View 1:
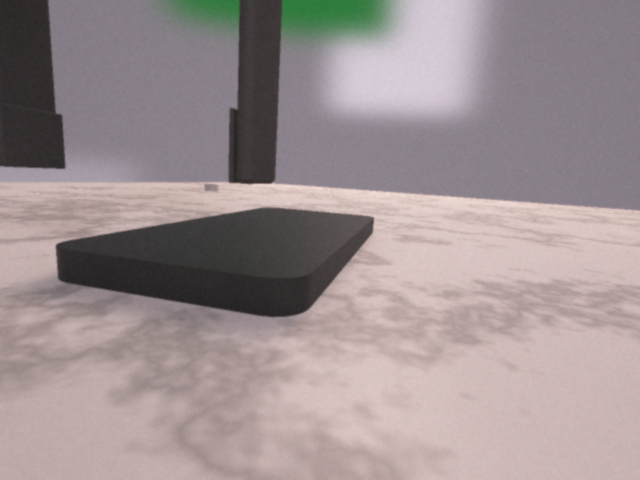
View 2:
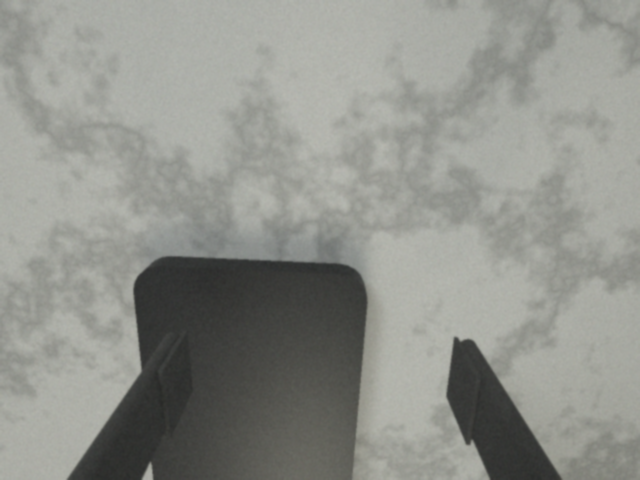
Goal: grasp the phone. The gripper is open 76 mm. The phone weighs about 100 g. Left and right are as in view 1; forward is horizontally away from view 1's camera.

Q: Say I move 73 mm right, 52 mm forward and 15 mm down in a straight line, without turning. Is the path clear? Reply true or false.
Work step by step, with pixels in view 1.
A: Path of the gripper's tip: [133, 174] to [347, 217]
Height above the table: 31 mm to 16 mm
Nothing is in the way.
Answer: true
